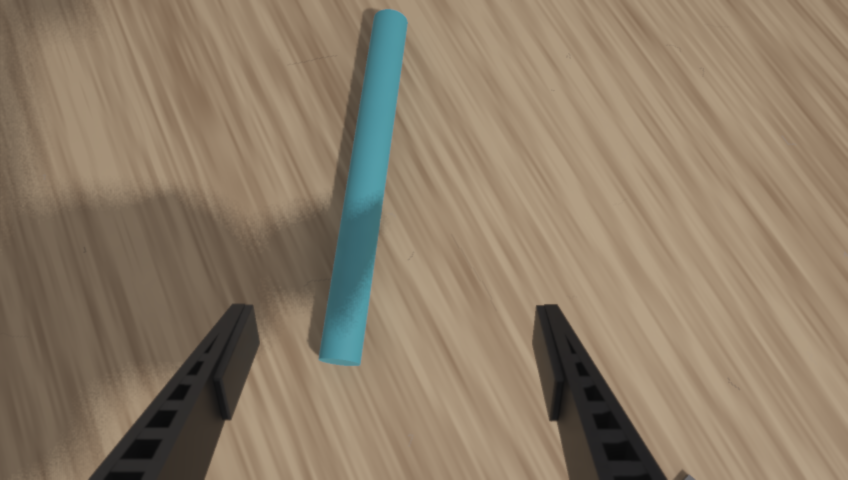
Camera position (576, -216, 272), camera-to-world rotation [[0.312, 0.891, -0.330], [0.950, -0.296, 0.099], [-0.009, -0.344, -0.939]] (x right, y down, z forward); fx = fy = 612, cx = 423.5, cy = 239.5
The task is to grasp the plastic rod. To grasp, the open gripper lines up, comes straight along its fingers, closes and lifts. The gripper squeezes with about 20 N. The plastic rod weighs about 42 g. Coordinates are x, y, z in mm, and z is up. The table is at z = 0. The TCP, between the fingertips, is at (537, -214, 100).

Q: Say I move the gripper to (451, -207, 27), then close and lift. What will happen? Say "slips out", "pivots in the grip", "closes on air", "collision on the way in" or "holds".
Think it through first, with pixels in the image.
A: Open fingertips: (272, 172) and (449, 172)
Their height above the table: 27 mm
Way in: clear.
Between the pads: nothing. They close 4 mm to the side of it.
Answer: closes on air

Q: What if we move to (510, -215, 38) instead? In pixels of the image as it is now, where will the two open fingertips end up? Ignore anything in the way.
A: (280, 292) and (480, 292)

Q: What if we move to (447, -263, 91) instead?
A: (64, 127) and (295, 127)

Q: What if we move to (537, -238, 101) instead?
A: (170, 350) and (451, 350)

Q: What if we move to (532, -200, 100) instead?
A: (299, 290) and (570, 290)

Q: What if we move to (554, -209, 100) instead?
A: (288, 374) and (573, 375)

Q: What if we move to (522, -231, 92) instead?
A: (198, 298) and (458, 298)
